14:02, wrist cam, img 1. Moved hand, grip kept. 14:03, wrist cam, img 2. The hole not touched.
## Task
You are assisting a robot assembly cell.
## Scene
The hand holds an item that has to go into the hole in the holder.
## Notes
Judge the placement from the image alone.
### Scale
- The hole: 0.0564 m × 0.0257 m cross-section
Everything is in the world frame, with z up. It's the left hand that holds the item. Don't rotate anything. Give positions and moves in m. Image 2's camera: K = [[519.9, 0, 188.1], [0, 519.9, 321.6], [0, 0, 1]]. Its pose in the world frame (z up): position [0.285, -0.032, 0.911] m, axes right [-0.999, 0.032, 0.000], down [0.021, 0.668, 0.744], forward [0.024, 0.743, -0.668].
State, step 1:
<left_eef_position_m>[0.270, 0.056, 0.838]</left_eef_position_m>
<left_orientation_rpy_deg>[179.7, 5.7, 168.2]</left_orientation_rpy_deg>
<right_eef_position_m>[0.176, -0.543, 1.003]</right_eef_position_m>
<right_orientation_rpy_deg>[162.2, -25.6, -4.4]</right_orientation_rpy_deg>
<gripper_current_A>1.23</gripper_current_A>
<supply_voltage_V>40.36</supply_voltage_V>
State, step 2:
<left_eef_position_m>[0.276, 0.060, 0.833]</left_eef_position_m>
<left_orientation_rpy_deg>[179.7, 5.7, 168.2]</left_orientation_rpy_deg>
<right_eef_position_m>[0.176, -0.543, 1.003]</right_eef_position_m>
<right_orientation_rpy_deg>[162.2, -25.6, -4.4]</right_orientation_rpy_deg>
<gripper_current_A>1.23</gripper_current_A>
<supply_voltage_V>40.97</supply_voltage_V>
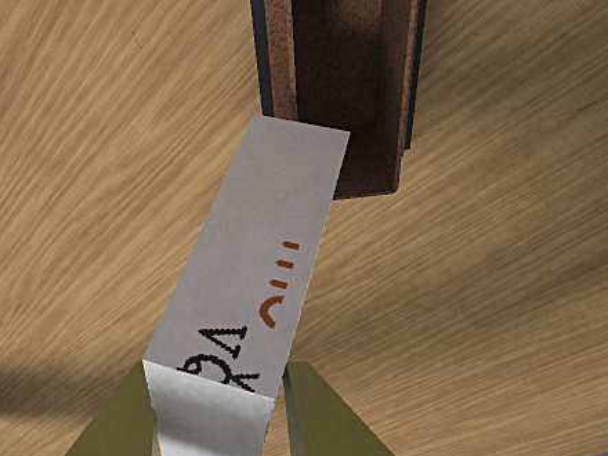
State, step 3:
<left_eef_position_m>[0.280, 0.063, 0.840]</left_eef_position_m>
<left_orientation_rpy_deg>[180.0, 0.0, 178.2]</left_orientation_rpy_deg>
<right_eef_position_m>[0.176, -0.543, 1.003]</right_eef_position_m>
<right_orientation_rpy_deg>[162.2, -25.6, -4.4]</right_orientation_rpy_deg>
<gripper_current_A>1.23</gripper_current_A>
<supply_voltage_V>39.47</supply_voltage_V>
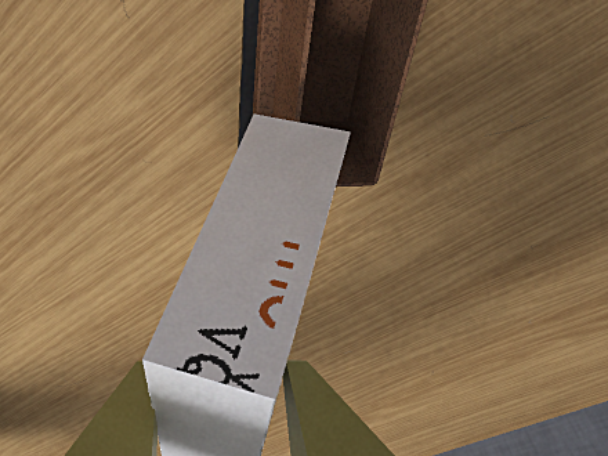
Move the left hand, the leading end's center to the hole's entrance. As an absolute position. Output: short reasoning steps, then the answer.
Now at [0.280, 0.063, 0.840]
Move by [-0.017, -0.022, -0.019]
x: 0.280 - 0.017 = 0.263
y: 0.063 - 0.022 = 0.041
z: 0.840 - 0.019 = 0.821
Answer: [0.263, 0.041, 0.821]
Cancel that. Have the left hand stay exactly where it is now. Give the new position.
[0.280, 0.063, 0.840]
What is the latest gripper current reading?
1.23 A
